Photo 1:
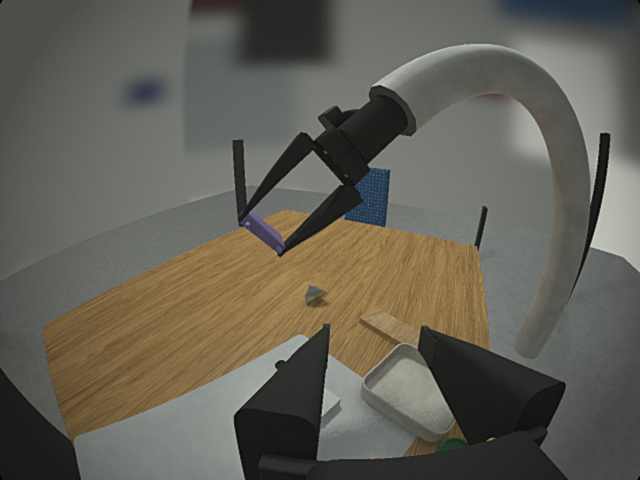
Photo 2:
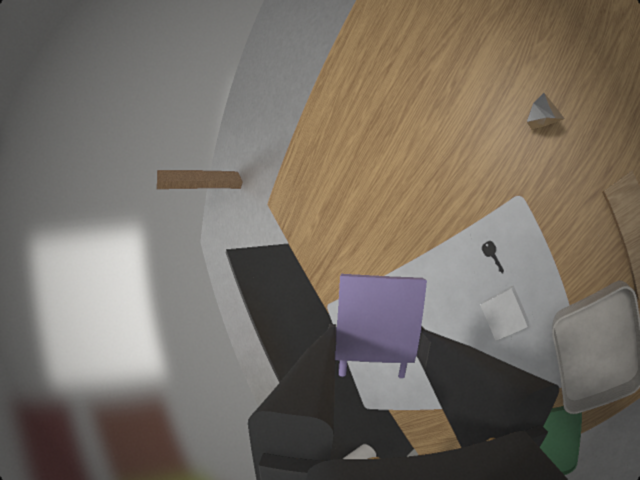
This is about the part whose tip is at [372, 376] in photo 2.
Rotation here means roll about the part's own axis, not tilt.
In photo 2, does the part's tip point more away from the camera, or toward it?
away

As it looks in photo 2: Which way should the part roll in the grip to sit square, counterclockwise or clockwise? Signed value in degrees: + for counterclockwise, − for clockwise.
4.2
